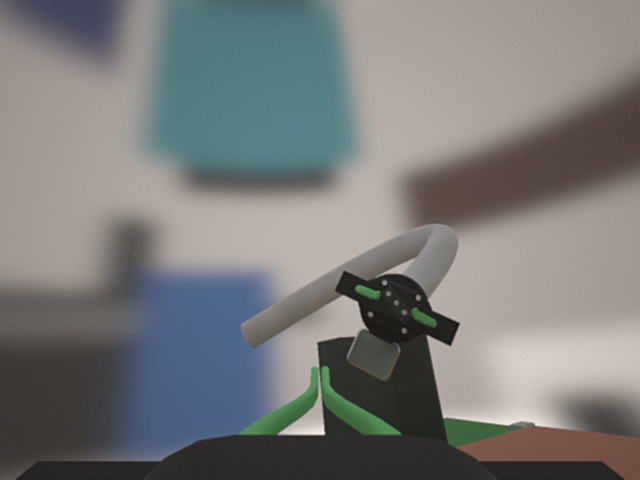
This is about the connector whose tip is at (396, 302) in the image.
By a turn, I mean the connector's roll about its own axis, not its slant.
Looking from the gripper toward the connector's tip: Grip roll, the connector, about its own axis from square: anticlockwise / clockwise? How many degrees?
Anticlockwise, 26°
